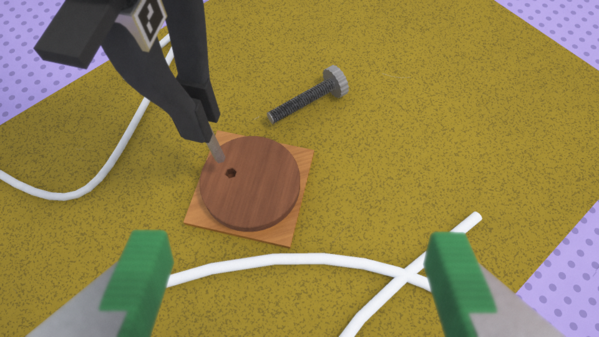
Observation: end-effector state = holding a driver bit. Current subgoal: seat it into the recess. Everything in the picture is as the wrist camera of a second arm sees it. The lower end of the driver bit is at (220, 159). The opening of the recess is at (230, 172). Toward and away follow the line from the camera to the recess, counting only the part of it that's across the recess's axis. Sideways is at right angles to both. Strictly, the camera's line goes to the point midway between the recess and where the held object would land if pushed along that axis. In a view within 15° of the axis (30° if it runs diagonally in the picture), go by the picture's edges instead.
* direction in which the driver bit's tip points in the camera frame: [0.10, 0.50, 0.86]
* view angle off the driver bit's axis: 36 degrees
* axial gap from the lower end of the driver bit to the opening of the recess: 18 mm
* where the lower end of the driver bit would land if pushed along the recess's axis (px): (225, 171)
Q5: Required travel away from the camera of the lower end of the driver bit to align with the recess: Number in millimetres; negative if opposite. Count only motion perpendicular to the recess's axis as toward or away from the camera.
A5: -2
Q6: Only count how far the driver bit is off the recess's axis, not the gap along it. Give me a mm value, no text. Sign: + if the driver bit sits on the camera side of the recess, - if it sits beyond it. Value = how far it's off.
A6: -2
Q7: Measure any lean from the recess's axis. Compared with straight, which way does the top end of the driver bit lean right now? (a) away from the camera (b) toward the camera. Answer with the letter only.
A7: a
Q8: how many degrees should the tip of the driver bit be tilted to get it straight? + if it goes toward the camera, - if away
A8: -6°
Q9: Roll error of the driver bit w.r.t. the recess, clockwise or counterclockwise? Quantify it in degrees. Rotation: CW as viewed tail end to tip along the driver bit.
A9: clockwise, 1 degree
